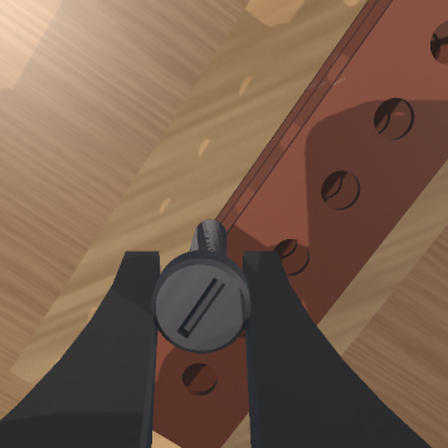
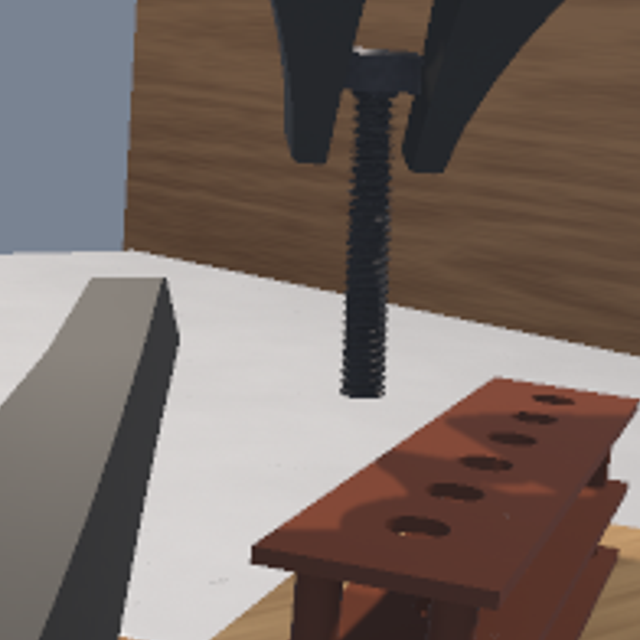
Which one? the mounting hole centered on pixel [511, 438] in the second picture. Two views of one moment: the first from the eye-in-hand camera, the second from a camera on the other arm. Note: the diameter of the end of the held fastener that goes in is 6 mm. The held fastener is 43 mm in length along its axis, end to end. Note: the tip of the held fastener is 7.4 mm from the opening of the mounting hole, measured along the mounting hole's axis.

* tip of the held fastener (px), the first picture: (210, 235)
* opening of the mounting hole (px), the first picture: (340, 190)
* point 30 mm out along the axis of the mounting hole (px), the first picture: (388, 218)
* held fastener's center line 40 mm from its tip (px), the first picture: (201, 300)
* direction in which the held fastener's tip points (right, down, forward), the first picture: [0.04, -0.29, 0.95]
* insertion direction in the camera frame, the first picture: [-0.01, -0.30, 0.95]
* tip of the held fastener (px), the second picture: (362, 394)
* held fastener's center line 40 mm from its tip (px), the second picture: (375, 76)
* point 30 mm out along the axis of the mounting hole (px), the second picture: (536, 227)
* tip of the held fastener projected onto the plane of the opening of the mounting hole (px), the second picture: (357, 449)
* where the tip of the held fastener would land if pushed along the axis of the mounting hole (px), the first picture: (209, 227)
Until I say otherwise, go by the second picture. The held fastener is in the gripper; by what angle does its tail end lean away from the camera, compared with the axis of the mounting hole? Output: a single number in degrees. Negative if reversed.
-0.7
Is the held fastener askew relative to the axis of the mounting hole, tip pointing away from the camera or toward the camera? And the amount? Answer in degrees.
away, 0.7°
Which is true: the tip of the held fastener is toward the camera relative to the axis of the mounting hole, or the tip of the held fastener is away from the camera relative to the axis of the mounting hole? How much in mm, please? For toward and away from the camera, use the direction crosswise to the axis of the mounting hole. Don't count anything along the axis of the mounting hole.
toward, 15 mm
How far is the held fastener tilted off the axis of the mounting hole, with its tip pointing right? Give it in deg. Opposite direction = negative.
2.9
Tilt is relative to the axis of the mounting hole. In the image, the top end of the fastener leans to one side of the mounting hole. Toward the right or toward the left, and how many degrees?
Toward the left, 2.9°
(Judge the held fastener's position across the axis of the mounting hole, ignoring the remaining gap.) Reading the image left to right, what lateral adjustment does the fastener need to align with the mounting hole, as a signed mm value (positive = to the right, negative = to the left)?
+21 mm
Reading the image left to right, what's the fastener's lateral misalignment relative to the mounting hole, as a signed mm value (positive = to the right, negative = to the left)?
-21 mm
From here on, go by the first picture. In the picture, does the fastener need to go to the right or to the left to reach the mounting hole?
It needs to go to the right.
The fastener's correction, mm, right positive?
25 mm
